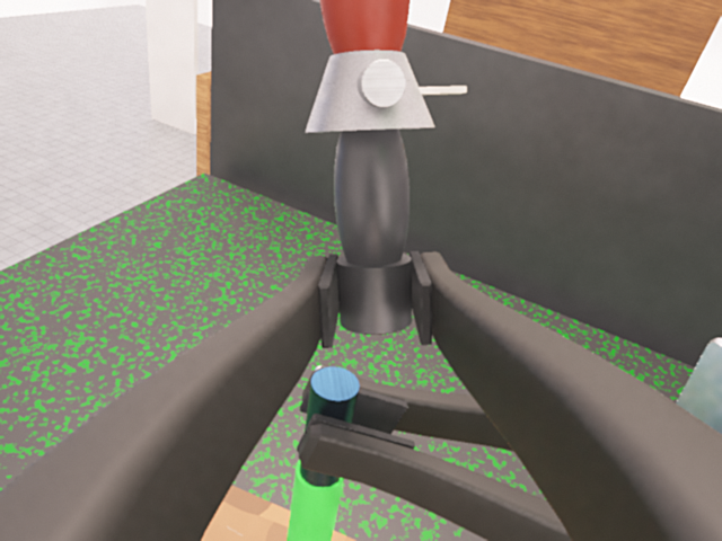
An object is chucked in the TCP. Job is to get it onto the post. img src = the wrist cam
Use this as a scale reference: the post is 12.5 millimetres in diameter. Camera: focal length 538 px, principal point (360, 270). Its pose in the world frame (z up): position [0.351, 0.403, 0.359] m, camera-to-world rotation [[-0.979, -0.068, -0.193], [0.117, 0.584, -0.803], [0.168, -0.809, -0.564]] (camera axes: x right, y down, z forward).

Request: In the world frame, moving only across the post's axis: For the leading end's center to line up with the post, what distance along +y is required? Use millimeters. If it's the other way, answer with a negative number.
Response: -3.3
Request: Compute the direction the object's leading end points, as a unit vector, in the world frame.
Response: [-0.15, 0.37, -0.91]
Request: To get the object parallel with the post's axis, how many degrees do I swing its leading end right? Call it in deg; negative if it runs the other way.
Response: -12
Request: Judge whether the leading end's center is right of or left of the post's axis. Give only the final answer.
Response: Right
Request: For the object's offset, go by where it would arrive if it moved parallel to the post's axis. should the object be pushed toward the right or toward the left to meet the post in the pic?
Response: toward the left
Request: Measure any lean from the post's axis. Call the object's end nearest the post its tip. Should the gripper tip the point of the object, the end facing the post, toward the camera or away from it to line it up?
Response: Away from it
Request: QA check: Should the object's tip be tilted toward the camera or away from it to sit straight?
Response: The tip should be tilted 15° away from the camera.
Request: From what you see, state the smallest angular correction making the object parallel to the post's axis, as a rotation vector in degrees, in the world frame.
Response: [-18, -8, -1]
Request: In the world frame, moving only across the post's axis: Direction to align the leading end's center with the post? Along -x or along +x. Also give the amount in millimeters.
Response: +x, 6.5 mm
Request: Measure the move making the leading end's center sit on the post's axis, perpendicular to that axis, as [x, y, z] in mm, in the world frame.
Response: [6.5, -3.3, -0.3]
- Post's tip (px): (335, 383)
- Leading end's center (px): (375, 322)
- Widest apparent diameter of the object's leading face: 72 px
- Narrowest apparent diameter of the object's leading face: 24 px
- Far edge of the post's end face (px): (338, 367)
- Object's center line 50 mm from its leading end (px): (368, 99)
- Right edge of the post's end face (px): (359, 387)
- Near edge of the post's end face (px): (331, 399)
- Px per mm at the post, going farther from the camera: 2.7
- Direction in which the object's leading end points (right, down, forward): [0.04, 0.97, 0.24]
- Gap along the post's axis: 22.4 mm
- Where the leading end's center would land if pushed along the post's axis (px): (361, 392)
